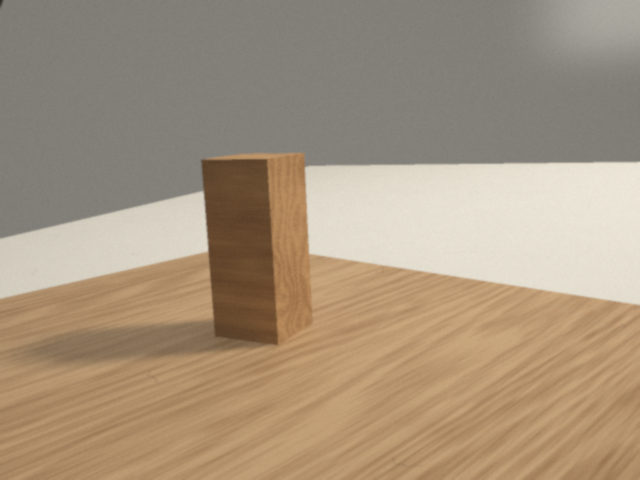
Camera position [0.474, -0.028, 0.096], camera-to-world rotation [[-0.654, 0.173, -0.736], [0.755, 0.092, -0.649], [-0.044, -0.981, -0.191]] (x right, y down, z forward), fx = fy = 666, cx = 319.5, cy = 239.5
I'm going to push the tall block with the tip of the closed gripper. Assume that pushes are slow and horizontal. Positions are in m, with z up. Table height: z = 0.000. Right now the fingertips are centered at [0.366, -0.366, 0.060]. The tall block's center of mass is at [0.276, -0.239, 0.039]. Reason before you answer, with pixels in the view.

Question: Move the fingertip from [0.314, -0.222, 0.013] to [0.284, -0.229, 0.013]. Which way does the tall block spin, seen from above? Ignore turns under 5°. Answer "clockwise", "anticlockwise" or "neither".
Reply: Center of mass: [259, 245]
Path: [222, 331] to [265, 308]
Looking along the push, its line passes 0.007 m right of the center of mass.
Pushing on the right turns it counterclockwise.
Answer: anticlockwise
